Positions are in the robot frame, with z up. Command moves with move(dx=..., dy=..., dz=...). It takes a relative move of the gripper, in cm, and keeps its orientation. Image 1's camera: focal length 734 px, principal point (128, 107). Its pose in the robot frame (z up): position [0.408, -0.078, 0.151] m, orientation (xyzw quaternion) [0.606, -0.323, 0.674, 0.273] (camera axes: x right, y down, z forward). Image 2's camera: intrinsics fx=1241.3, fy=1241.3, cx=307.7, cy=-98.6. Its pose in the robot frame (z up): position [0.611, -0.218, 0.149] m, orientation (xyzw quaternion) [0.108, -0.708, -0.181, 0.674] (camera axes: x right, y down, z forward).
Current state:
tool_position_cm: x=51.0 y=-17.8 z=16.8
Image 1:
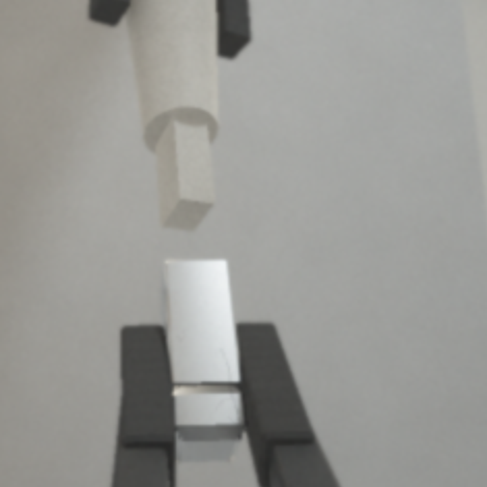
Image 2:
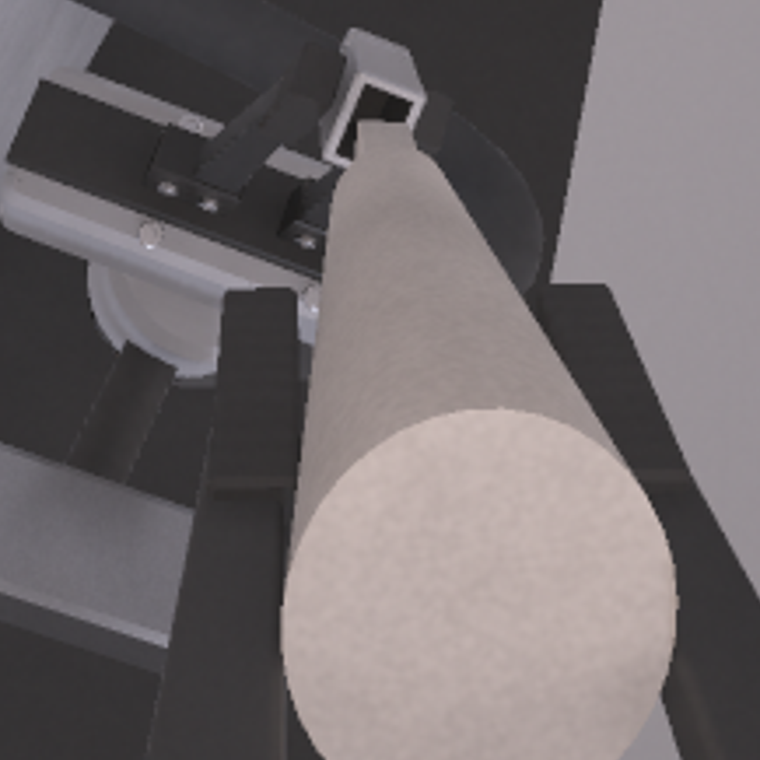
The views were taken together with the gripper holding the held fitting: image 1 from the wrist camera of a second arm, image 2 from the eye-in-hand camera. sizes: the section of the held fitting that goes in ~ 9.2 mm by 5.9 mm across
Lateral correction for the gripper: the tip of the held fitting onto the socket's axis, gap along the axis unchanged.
move(dx=0.0, dy=0.0, dz=0.0)
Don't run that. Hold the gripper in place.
move(dx=0.0, dy=0.0, dz=0.0)
